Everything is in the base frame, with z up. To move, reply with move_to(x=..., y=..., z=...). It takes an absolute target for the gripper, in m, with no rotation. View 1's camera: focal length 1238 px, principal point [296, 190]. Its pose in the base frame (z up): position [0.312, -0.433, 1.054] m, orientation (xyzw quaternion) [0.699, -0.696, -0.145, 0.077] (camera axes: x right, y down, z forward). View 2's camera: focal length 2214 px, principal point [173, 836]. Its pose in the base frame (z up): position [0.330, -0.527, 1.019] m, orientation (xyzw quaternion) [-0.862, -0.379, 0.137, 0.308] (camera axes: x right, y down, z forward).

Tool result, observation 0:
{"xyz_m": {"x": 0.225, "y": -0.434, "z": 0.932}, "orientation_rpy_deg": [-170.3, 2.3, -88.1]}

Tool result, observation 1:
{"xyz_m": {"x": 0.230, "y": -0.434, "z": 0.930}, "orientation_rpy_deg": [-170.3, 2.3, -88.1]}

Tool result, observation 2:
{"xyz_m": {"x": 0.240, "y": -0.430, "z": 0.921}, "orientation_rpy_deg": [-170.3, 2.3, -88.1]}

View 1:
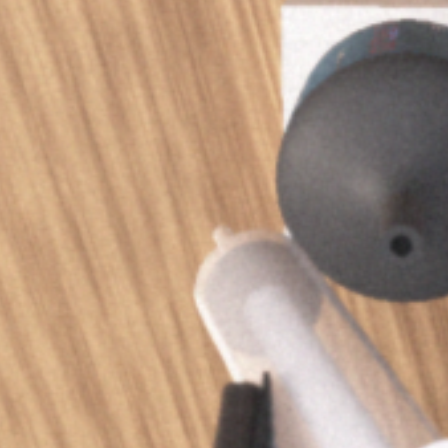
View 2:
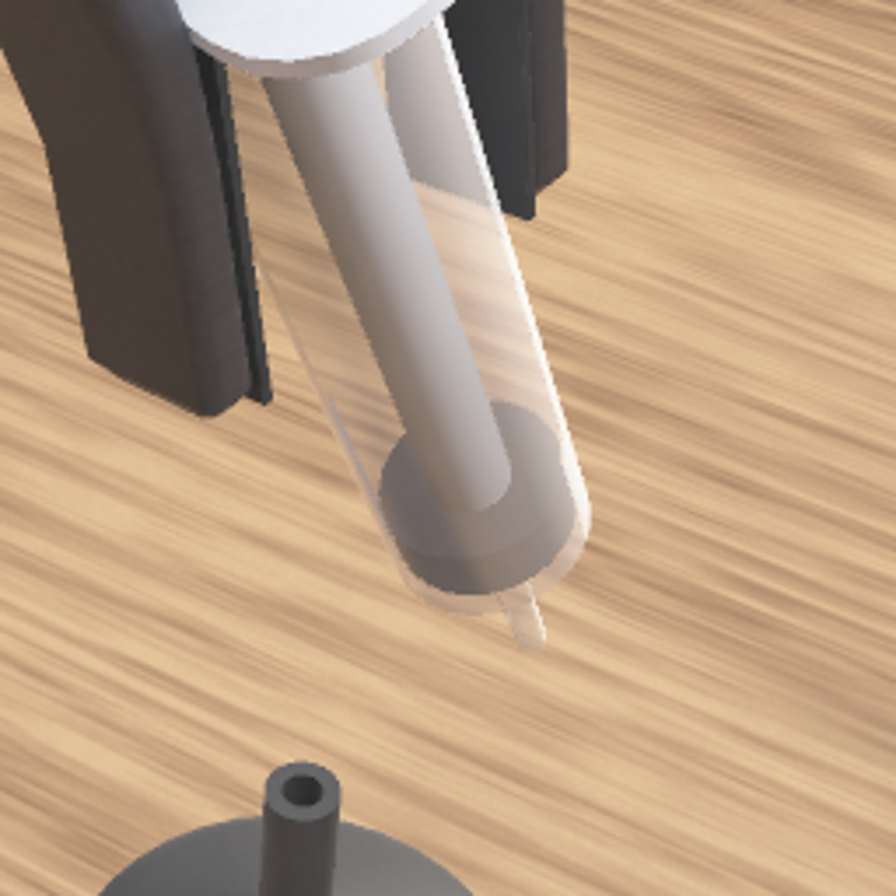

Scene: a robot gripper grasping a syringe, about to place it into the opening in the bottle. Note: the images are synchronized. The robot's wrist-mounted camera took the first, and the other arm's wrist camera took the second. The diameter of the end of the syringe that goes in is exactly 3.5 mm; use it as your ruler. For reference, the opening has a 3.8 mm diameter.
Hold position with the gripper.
move_to(x=0.240, y=-0.430, z=0.921)
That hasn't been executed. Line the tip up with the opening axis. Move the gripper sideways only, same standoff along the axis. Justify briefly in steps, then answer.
Now at {"x": 0.240, "y": -0.430, "z": 0.921}
Move by {"x": -0.002, "y": -0.029, "z": 0.000}
x: 0.240 - 0.002 = 0.238
y: -0.430 - 0.029 = -0.459
z: 0.921 + 0.000 = 0.921
Answer: move_to(x=0.238, y=-0.459, z=0.921)
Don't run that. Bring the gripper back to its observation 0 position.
move_to(x=0.225, y=-0.434, z=0.932)
